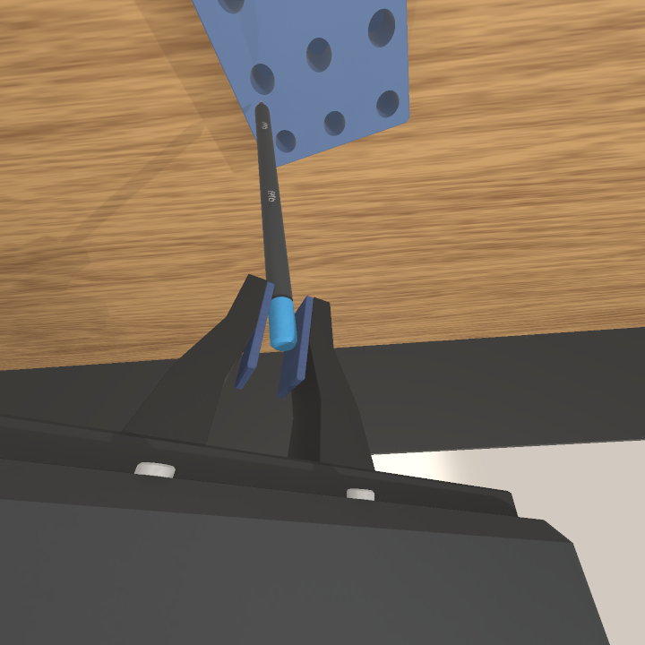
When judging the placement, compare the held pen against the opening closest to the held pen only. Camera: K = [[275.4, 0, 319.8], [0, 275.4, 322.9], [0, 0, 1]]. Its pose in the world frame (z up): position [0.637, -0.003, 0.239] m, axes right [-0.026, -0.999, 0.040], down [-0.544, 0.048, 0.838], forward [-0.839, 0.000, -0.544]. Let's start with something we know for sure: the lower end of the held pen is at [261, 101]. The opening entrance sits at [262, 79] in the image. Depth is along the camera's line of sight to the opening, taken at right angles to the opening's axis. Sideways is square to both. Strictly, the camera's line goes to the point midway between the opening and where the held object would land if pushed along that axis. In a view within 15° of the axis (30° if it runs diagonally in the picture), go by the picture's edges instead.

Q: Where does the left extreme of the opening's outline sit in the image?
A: [250, 73]

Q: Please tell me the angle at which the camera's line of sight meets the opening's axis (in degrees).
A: 17 degrees

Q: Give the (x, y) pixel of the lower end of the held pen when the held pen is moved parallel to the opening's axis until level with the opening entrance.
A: [262, 96]

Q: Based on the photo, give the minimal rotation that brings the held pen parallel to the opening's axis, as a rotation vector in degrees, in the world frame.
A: [-6, 3, 0]

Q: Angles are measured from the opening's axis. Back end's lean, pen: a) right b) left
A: a

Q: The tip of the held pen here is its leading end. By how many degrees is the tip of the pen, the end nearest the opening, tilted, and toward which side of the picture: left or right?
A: 7° to the left

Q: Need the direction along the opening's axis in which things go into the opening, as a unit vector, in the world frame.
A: [0.00, 0.00, -1.00]

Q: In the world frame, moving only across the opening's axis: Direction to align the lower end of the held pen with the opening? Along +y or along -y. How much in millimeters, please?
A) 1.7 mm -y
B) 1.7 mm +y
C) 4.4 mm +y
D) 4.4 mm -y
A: A

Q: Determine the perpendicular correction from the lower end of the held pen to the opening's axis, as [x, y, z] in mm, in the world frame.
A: [7.4, -1.7, 0.0]

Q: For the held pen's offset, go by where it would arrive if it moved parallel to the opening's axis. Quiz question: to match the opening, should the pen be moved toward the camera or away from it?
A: Toward it

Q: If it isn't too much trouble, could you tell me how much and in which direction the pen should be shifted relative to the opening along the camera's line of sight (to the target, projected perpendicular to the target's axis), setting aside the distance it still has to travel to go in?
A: 7.4 mm toward the camera

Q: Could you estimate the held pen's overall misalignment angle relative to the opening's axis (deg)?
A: 7 degrees
